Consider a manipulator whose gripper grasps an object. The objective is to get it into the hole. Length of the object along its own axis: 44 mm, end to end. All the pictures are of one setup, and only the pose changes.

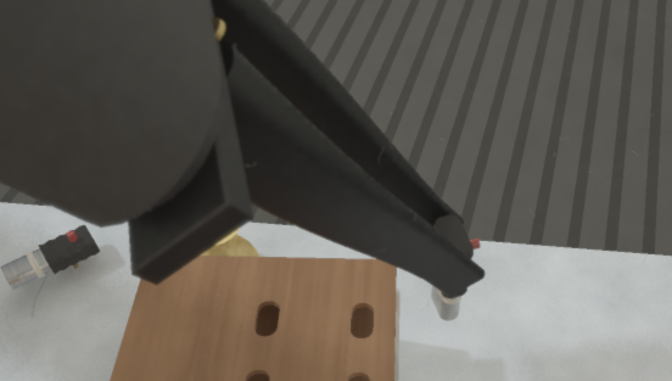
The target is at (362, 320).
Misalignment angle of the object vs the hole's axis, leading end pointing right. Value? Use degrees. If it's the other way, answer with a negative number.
0

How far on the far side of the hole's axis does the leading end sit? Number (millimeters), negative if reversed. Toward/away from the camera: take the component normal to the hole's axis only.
6.1
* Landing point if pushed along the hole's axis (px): (444, 309)
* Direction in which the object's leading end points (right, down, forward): [0.01, 0.56, 0.83]

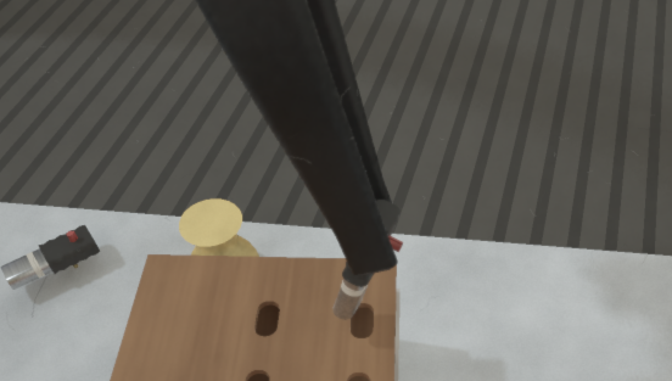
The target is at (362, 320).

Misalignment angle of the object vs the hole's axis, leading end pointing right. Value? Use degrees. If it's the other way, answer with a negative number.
-18

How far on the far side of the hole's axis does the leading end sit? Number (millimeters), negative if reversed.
-2.0
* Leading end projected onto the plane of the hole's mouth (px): (348, 326)
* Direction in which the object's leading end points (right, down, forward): [-0.29, 0.69, 0.66]

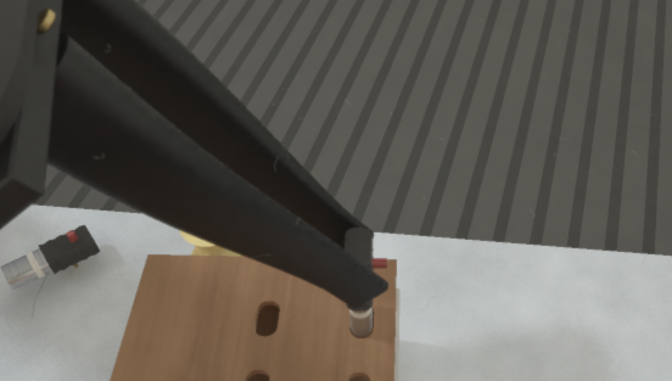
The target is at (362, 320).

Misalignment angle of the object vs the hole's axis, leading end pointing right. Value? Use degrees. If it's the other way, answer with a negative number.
0

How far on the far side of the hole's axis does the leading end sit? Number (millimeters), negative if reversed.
0.2
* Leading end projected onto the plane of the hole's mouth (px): (361, 320)
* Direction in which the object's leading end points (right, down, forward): [0.00, 0.61, 0.80]

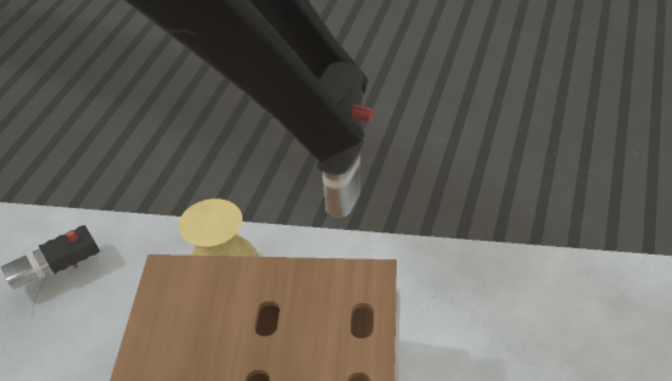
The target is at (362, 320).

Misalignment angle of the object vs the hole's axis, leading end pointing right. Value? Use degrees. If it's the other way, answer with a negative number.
-1

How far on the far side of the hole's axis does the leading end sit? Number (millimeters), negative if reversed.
2.4
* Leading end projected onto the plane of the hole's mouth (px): (352, 315)
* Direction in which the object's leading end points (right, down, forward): [0.00, 0.62, 0.78]
